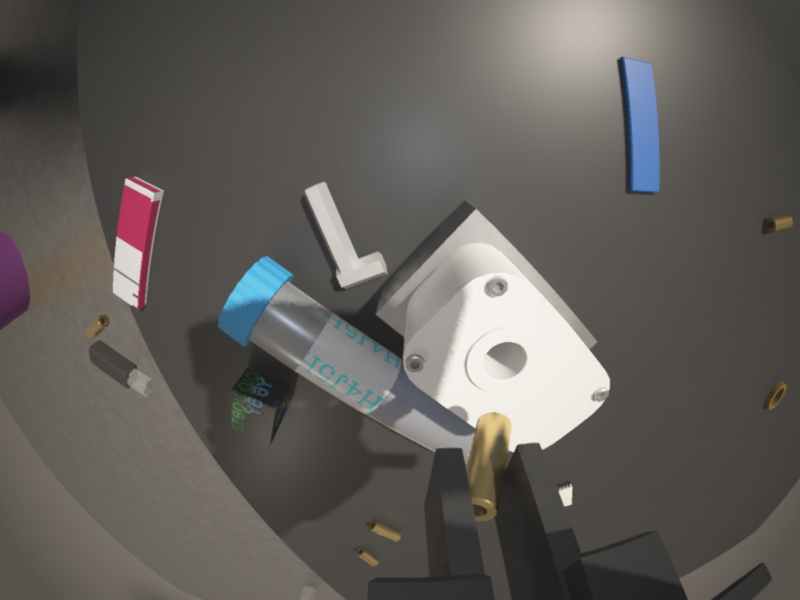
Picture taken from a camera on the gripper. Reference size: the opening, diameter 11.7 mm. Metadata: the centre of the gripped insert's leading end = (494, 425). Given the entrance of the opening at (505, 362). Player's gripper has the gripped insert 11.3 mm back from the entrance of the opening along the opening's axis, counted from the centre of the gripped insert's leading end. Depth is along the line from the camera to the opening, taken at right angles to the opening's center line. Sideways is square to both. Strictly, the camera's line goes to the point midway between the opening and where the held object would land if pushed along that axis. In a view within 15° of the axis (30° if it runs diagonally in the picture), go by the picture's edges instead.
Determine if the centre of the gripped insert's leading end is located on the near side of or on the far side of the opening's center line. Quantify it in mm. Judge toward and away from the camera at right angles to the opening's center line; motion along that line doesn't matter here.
9.2 mm to the far side
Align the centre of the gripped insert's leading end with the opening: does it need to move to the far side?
no
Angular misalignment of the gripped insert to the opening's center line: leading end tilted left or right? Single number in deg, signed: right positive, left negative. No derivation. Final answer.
16.1
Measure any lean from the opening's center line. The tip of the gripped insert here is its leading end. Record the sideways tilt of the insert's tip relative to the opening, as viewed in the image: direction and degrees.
Right, 16.1°
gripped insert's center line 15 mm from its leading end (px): (484, 472)
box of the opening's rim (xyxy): [482, 342, 526, 380]
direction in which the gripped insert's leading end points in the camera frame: [0.34, -0.38, 0.86]
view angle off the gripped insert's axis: 44.0 deg
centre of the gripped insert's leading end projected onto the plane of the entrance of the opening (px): (487, 396)
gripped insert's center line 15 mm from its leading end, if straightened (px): (505, 472)
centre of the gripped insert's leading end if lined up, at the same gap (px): (515, 389)
